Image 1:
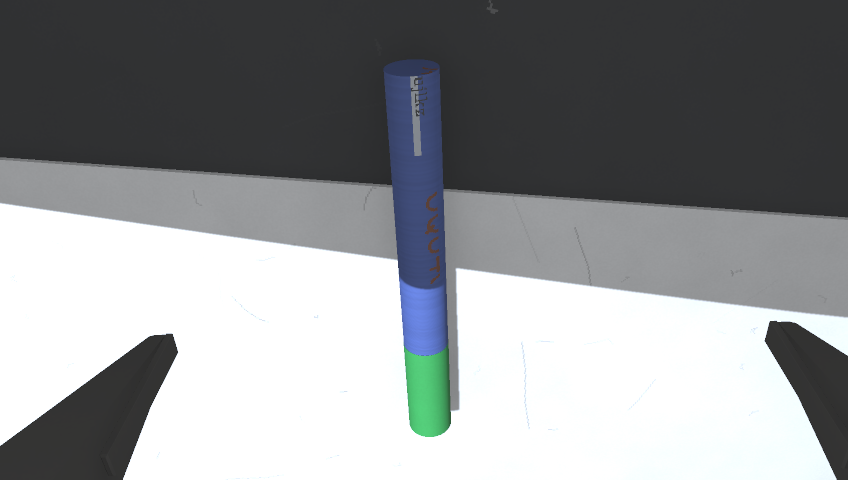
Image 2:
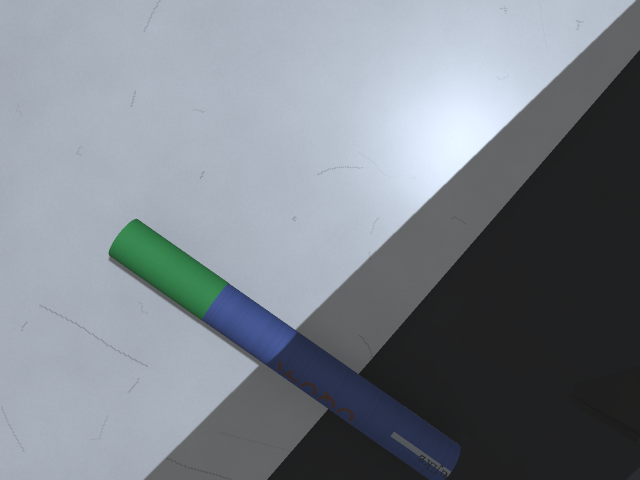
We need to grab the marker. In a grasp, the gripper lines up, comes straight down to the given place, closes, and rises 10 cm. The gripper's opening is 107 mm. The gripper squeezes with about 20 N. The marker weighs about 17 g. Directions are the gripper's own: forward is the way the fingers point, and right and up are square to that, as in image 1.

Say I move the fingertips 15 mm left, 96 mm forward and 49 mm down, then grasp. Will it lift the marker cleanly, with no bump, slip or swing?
Yes.

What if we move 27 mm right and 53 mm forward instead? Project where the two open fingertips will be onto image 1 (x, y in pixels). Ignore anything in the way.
(356, 202) and (797, 188)
